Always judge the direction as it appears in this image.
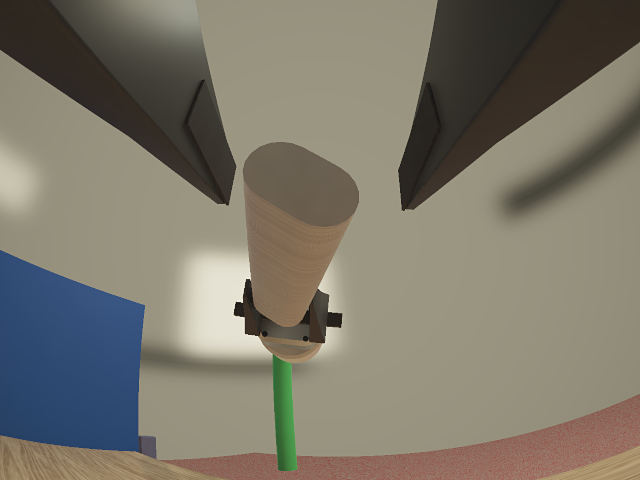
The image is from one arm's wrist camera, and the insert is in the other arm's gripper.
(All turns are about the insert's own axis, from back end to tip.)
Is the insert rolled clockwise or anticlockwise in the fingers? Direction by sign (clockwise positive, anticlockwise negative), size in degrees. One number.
+25
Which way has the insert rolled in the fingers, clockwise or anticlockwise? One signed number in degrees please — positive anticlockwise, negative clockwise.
-25
